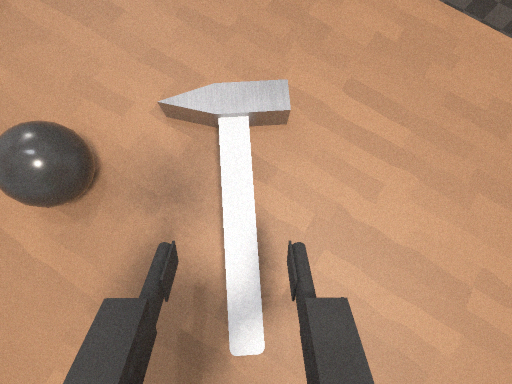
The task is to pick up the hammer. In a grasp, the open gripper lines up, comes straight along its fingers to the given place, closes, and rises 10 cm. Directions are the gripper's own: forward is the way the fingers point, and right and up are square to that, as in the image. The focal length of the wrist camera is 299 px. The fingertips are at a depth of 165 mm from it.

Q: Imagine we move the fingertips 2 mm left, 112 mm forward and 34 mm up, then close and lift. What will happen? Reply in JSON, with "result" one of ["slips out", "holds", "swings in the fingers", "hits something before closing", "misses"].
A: {"result": "misses"}

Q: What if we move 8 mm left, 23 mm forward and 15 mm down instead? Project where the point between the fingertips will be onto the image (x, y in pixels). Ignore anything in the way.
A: (221, 242)

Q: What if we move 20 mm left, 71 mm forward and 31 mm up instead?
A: (207, 145)
